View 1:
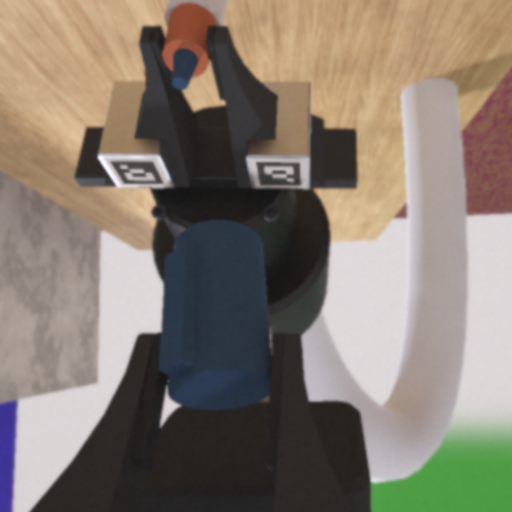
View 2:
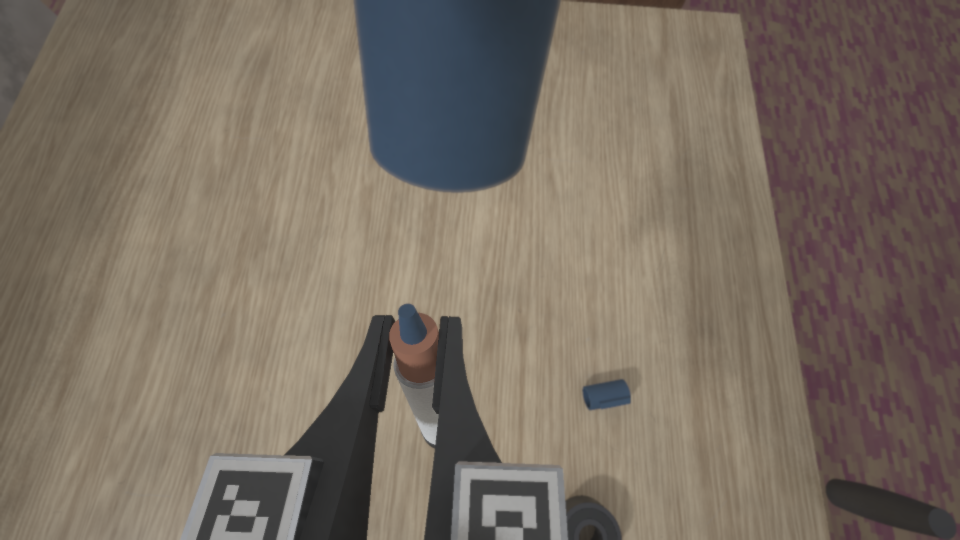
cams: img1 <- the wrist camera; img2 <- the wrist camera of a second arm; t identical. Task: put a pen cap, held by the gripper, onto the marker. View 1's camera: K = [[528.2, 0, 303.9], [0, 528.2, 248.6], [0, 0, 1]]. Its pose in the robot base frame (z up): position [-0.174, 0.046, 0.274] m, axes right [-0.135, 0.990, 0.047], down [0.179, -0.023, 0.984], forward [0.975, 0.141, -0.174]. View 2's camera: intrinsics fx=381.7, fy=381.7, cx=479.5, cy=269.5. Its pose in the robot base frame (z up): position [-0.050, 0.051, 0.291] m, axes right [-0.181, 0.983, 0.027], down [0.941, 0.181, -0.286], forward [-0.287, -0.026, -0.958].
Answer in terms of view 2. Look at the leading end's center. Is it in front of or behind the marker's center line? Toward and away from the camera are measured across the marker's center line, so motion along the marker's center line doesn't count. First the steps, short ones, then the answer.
View 2: leading end at (449, 147), marker at (406, 310)
View 1: leading end at (218, 246), marker at (180, 83)
Let g be the gap along the axis, d the offset away from view 2's camera, and s the offset to the right in view 2
s ≈ 10.5 mm
In view 2 it looks 15.5 mm out along the axis: 0.58 g + 0.81 d - 0.09 s = 15.5
In view 1 it looks 26.9 mm out along the axis: 0.67 g - 0.59 d - 0.46 s = 26.9
Solving: g = 40.0 mm, d = -8.3 mm
Final answer: in front

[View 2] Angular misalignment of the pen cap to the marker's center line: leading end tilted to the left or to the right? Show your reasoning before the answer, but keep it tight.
Leading end at (449, 147)
10 mm back along its center line: (455, 46)
If it were straight, that would be at (439, 48)
The difference has a component of 15.9 px to the right
At about 11.07 px/mm, that's 15.9 / 11.07 = 1.4 mm
Its back end leans asin(1.4 / 10) = 8° that way, so its leading end points to the left
Final answer: left
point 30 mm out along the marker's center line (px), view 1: (156, 187)
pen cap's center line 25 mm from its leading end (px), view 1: (221, 369)
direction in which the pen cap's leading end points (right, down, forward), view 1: [-0.11, -0.80, 0.59]
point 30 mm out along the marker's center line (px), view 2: (369, 191)
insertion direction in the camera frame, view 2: [0.02, 0.64, 0.77]
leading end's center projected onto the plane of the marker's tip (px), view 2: (467, 334)
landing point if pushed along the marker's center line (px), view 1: (238, 102)
